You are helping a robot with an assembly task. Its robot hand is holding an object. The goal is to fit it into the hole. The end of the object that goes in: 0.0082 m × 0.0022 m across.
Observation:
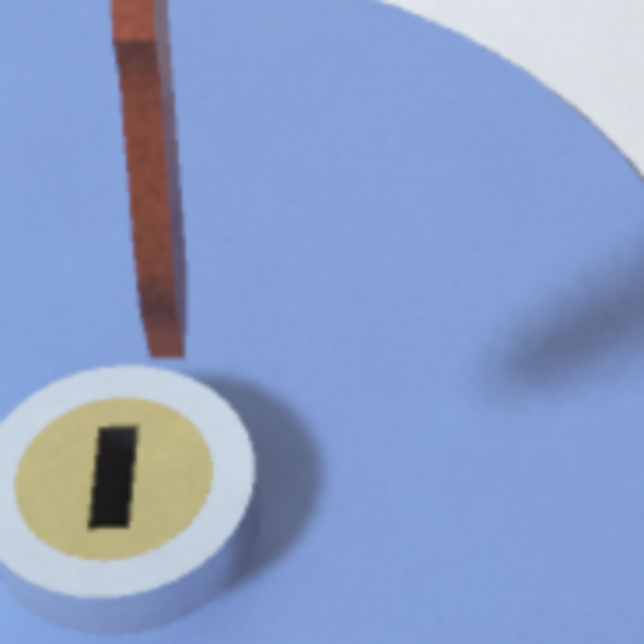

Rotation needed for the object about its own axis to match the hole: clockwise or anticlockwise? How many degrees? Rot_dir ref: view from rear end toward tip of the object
1 degree clockwise
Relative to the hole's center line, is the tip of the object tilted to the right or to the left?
left
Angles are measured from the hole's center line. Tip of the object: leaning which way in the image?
Left
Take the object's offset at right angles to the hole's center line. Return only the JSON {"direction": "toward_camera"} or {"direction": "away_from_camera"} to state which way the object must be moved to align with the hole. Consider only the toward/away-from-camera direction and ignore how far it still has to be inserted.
{"direction": "away_from_camera"}
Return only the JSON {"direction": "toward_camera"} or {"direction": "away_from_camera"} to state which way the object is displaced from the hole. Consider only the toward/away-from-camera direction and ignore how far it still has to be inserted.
{"direction": "toward_camera"}
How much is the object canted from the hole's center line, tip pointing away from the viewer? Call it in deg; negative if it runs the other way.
-3
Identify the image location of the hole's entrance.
(113, 476)
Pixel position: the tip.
(168, 343)
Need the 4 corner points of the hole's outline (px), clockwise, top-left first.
(98, 426), (139, 425), (129, 529), (87, 529)
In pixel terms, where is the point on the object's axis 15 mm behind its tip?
(152, 166)
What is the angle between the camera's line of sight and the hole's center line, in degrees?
36
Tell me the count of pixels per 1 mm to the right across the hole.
14.2
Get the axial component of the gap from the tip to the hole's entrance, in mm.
18.4
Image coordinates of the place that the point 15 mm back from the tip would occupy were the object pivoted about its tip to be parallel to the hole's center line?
(133, 178)
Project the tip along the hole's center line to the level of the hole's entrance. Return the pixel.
(202, 506)
